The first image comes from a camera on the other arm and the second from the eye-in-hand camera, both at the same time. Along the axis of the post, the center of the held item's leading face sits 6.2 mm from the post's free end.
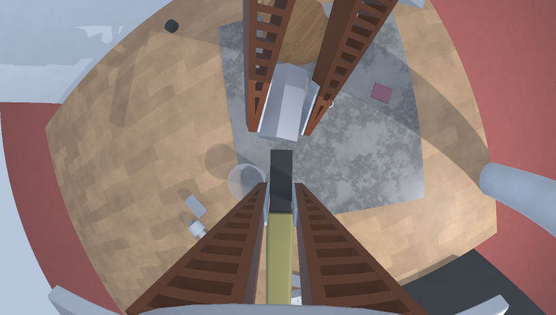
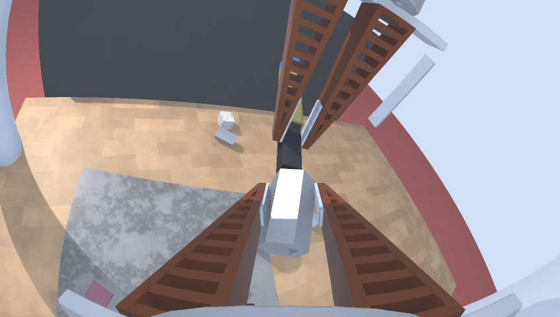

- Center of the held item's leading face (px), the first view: [276, 139]
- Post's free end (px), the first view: [281, 150]
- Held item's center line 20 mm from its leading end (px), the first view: [282, 107]
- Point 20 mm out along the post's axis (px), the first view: [282, 117]
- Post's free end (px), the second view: [288, 171]
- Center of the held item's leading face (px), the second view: [293, 180]
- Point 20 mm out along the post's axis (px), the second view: [288, 201]
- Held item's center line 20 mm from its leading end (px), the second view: [289, 210]
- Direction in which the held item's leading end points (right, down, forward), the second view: [0.16, -0.77, 0.62]
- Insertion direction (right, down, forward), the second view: [0.03, -0.81, 0.58]
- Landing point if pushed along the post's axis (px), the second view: [293, 171]
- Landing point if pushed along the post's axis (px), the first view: [276, 150]

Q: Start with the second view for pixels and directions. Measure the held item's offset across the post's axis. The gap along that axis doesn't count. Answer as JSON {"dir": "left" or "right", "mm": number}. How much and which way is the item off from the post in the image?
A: {"dir": "right", "mm": 3.2}

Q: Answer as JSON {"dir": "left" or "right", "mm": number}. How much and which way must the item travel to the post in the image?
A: {"dir": "left", "mm": 3.2}

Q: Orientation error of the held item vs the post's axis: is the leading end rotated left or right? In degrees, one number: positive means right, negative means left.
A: 7.4

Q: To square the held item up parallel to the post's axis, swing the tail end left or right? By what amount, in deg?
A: 7.4° right

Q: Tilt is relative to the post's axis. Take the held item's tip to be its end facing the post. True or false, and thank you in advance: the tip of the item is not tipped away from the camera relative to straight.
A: False

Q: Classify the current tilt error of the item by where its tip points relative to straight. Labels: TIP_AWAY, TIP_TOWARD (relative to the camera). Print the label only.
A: TIP_AWAY

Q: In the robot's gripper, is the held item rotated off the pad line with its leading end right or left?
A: Right
